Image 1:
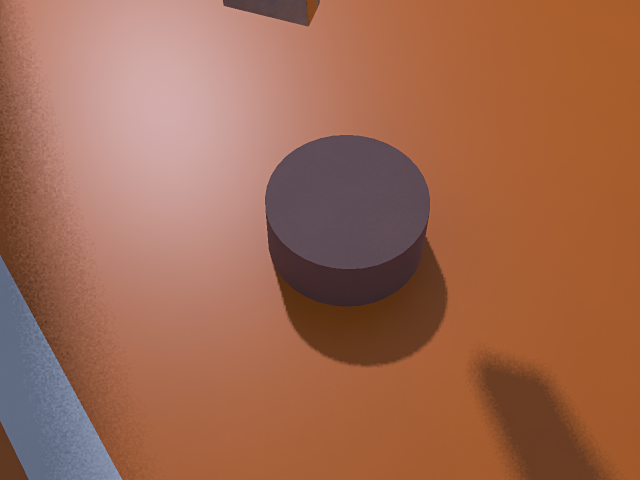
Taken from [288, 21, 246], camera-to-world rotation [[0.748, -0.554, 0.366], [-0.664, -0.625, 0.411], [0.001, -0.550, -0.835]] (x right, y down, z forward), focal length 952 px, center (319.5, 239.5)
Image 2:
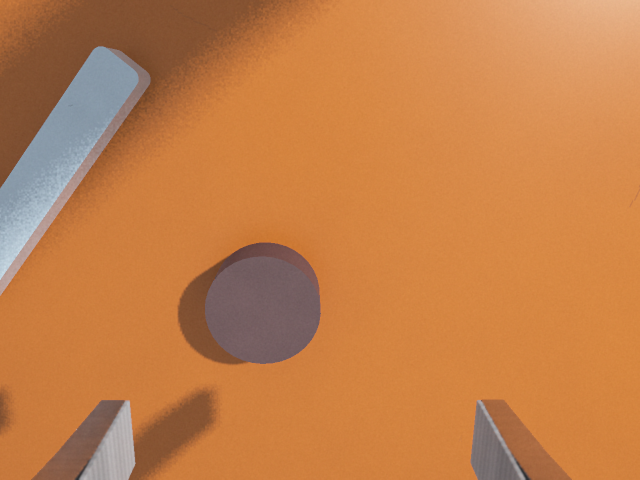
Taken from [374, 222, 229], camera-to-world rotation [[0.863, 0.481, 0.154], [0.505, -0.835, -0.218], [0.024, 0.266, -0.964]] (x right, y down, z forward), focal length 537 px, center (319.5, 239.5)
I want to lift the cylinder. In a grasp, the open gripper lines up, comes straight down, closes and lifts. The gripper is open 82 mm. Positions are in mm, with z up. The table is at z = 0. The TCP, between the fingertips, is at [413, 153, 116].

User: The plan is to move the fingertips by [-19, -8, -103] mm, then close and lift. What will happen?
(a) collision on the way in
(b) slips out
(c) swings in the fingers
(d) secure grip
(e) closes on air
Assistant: d

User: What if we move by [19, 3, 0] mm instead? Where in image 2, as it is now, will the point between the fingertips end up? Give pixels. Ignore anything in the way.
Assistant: [379, 456]

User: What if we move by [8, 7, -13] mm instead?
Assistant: [344, 392]

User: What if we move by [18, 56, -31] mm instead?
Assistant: [461, 238]
